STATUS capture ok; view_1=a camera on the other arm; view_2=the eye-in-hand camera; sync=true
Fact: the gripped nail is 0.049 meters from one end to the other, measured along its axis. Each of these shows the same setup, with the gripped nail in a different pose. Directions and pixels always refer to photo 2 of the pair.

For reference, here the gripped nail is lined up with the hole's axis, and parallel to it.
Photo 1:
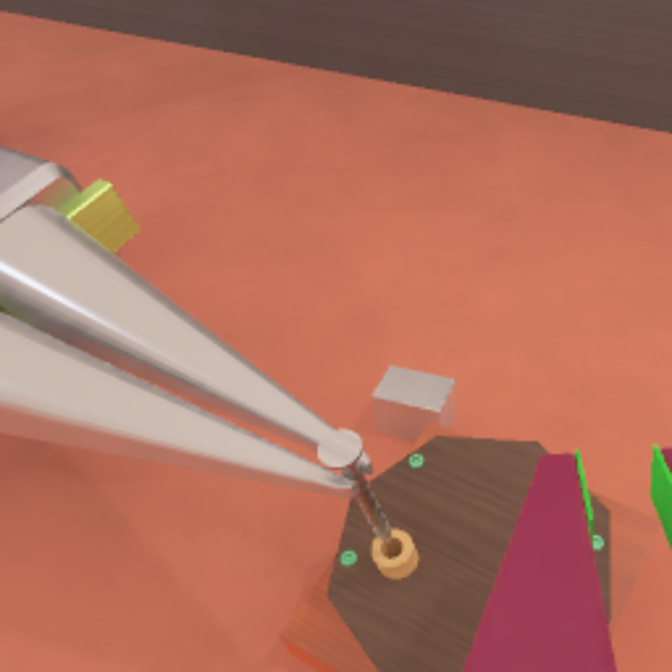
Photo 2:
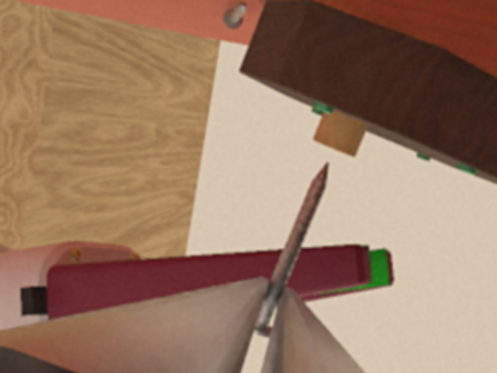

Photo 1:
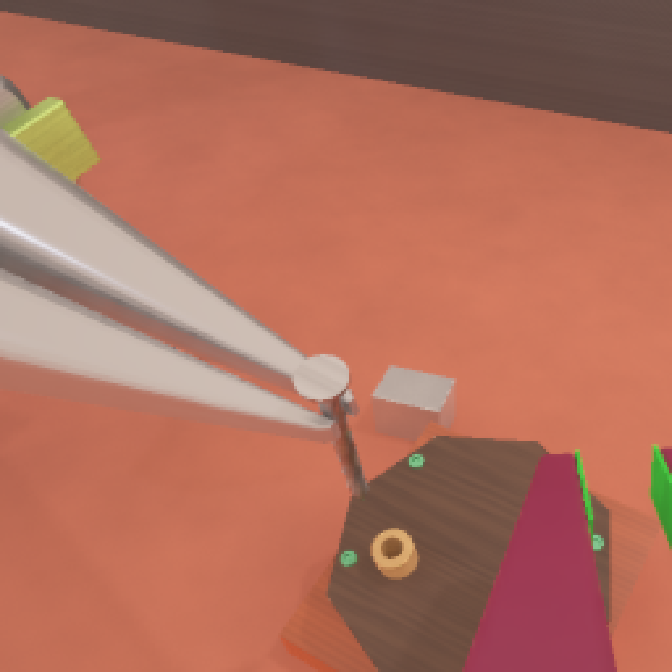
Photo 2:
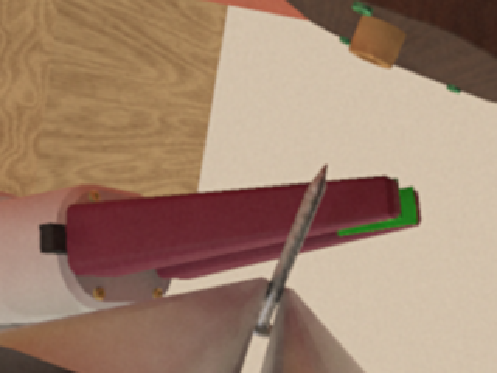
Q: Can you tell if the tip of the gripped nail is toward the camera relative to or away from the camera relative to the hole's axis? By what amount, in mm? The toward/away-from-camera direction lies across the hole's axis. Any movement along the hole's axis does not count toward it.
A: 1.4 mm toward

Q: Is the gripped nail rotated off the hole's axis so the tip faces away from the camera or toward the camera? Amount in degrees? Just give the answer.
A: 7° toward

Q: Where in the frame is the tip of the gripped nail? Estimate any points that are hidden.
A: (326, 164)

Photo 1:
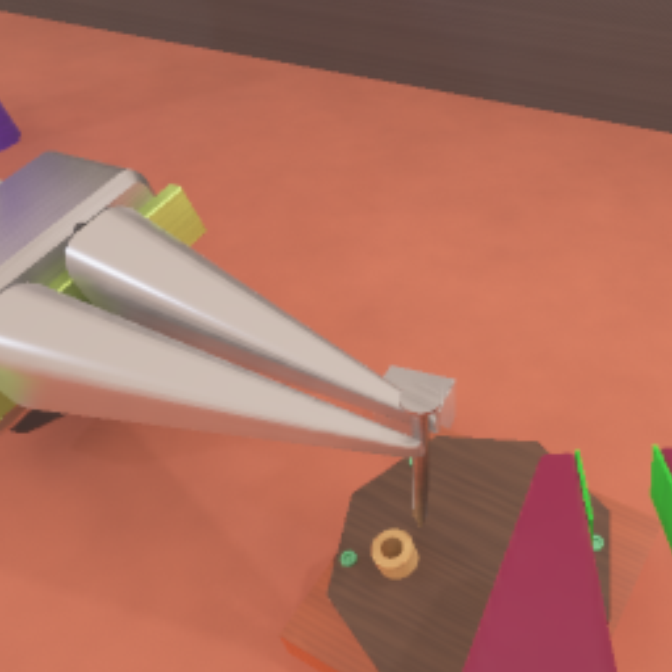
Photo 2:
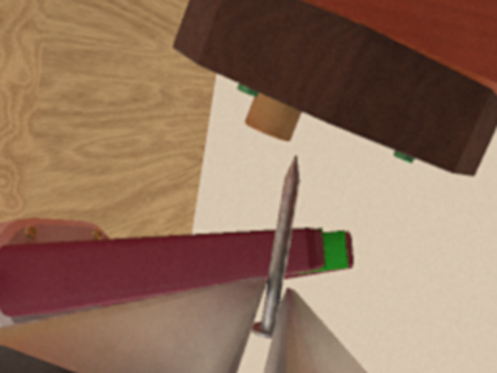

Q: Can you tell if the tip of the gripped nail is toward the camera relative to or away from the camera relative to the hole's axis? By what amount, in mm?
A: 4.7 mm away

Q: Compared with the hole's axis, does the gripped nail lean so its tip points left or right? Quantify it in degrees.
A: 13° left

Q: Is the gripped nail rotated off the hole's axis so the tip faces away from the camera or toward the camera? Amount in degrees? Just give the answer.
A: 2° toward

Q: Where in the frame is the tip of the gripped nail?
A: (296, 155)

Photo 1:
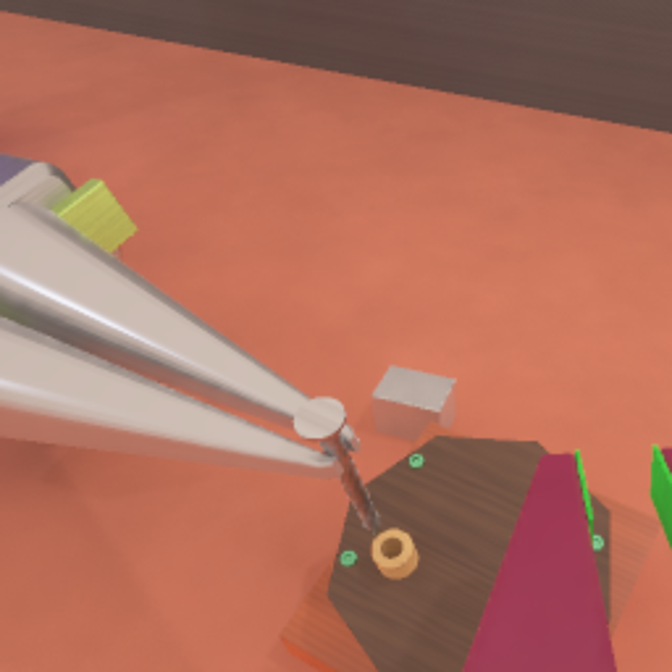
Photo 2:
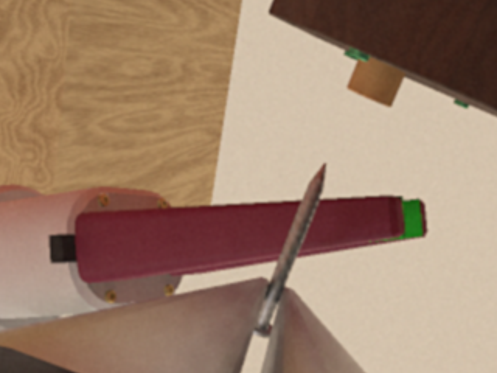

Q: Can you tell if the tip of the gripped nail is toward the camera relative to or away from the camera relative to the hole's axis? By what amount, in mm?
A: 2.8 mm away

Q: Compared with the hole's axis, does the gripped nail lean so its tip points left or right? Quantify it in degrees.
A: 1° left

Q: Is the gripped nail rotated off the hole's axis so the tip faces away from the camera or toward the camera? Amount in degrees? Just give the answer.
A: 0°

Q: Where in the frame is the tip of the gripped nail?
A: (325, 163)

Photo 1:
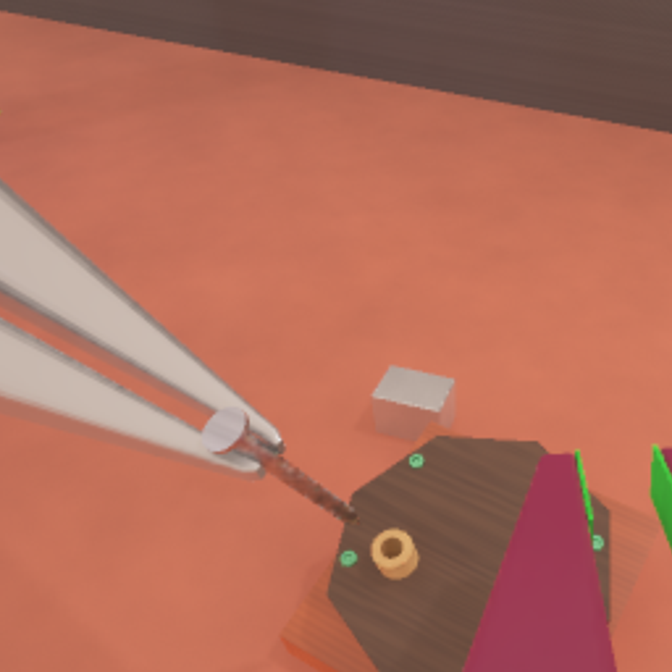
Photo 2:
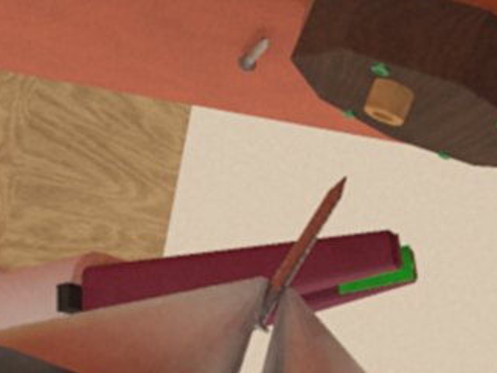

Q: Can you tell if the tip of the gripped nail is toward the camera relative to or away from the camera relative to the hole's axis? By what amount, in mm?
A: 2.7 mm toward

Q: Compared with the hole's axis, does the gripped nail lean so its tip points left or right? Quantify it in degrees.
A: 9° right

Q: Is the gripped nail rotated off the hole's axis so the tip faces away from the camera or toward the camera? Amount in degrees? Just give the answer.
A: 12° away

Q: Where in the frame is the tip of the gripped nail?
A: (346, 176)
